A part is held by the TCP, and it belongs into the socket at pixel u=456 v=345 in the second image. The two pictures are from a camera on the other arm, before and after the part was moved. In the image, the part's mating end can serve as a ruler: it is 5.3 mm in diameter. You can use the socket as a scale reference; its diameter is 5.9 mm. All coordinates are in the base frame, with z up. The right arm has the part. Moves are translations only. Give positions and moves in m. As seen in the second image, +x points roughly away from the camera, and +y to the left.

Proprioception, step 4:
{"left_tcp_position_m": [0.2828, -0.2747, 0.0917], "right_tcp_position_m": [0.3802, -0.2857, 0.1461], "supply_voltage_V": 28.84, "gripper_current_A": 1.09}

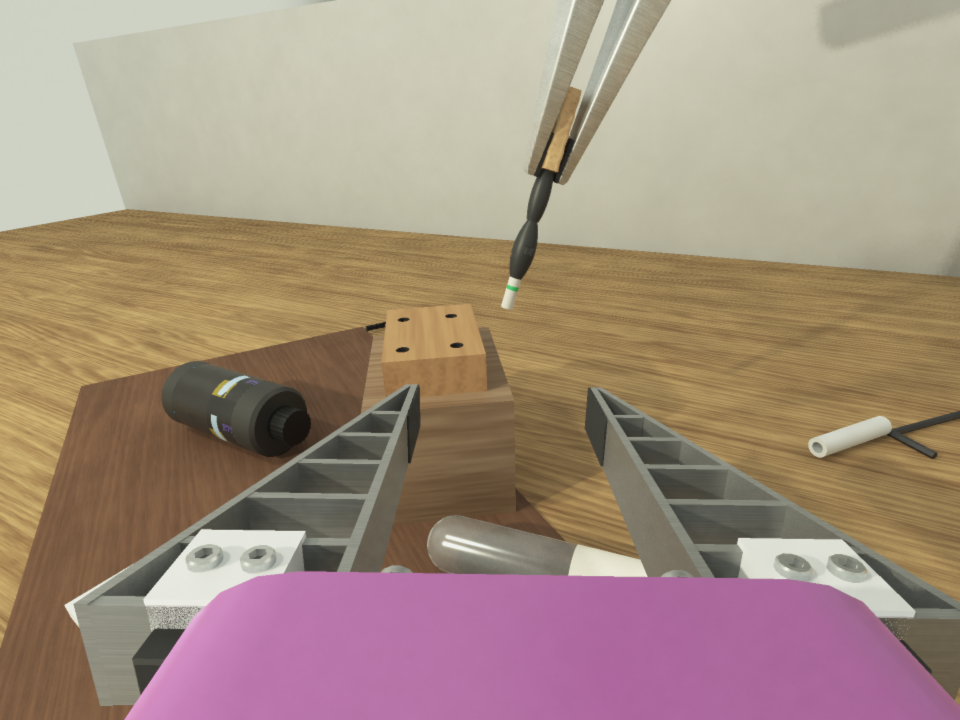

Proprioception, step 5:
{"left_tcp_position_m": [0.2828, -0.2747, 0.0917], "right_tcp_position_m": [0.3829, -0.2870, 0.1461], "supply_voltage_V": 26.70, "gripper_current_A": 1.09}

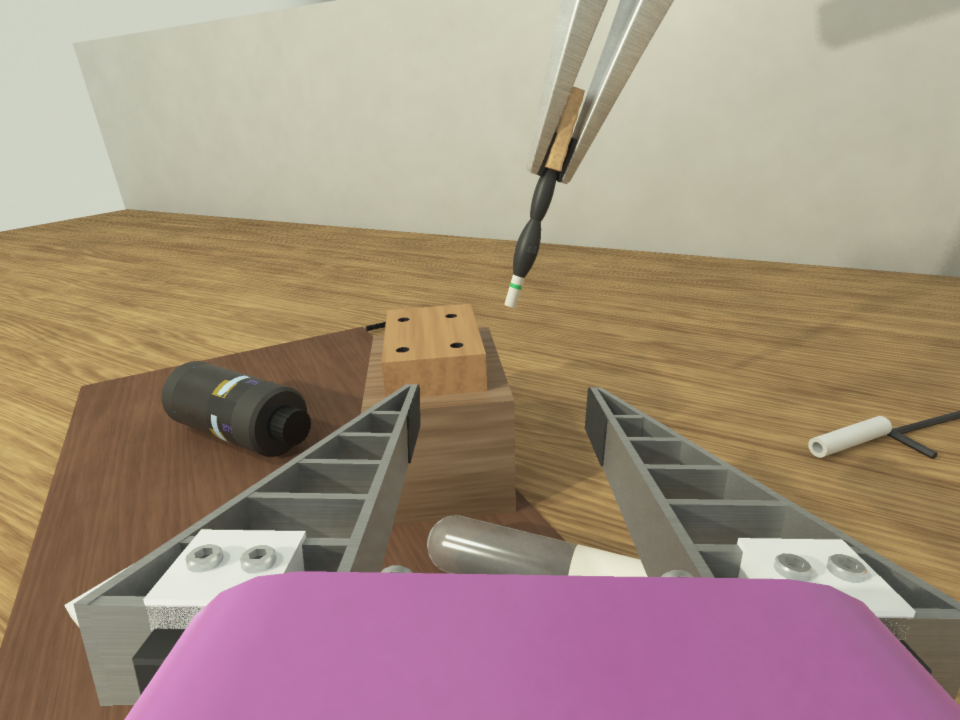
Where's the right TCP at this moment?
[0.3829, -0.2870, 0.1461]
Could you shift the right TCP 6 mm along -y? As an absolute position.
[0.3829, -0.2930, 0.1461]
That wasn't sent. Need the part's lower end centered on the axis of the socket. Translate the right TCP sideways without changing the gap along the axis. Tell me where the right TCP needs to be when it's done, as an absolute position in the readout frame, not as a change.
[0.3680, -0.2640, 0.1461]
